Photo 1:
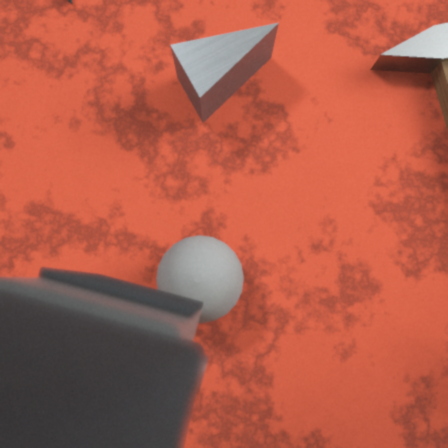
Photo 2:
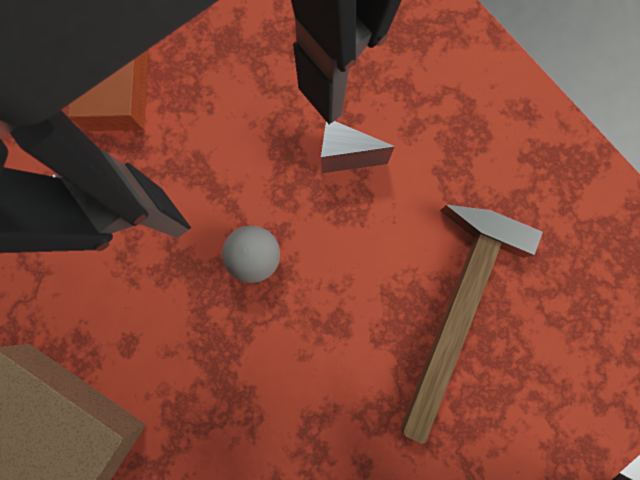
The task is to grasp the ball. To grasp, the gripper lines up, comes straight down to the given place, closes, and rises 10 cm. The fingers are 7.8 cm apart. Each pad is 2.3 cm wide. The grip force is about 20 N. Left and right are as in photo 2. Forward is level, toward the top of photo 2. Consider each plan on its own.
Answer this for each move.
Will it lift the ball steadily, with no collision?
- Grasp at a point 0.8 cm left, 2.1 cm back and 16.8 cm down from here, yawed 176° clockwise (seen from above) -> Yes.
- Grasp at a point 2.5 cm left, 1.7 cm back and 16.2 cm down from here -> Yes.
